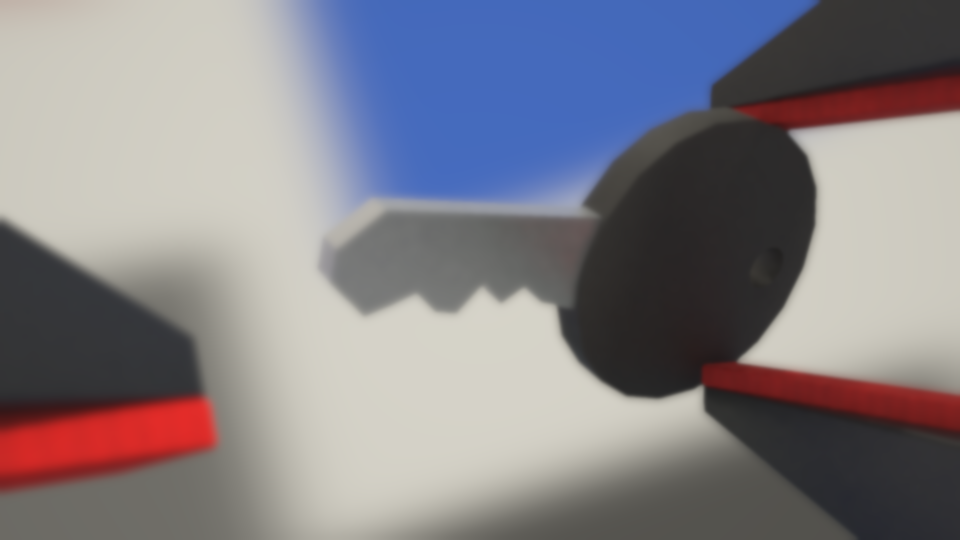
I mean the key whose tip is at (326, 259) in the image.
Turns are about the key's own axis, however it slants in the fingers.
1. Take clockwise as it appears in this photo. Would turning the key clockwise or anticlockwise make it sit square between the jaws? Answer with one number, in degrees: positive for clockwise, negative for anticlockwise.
-23

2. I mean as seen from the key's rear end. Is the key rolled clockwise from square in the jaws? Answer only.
no

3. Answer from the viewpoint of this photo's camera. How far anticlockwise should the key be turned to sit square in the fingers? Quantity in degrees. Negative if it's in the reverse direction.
23

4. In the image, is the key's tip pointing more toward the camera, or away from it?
toward

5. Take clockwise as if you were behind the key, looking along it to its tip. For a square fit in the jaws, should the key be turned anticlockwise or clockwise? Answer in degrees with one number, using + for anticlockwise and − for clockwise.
-23
